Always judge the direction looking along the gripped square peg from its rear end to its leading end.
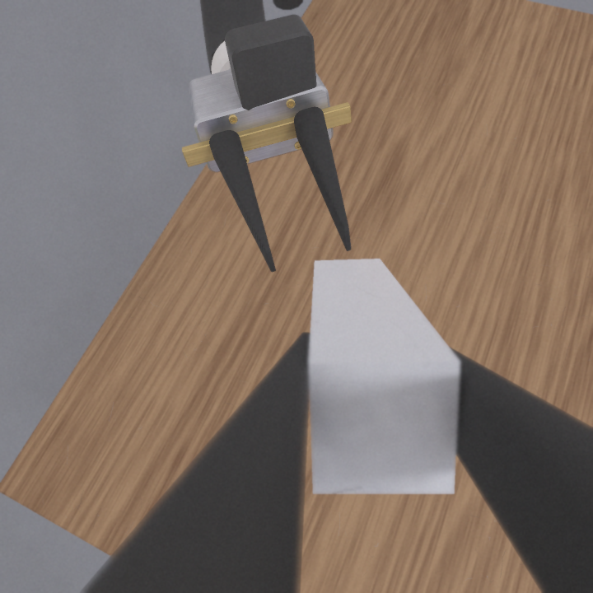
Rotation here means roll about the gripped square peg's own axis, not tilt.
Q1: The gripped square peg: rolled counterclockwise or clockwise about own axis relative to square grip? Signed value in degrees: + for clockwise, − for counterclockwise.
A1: -4.1
